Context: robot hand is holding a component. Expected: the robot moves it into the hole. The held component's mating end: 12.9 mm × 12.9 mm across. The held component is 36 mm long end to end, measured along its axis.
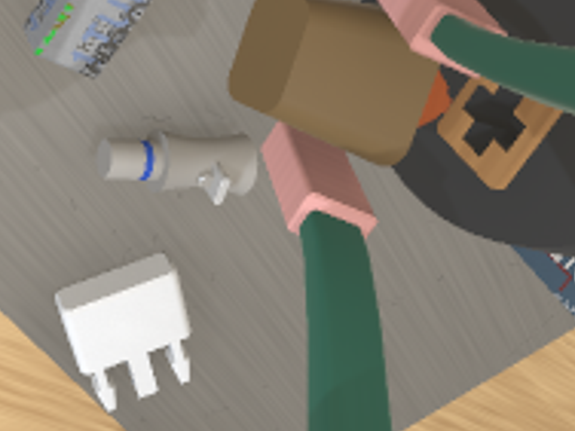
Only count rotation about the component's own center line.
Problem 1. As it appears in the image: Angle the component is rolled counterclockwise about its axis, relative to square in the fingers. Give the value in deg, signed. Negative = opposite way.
+20
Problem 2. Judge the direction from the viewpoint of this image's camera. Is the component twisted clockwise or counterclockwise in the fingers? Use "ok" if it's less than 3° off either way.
Counterclockwise
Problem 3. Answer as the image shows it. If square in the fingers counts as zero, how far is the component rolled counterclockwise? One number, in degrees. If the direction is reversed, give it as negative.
+20
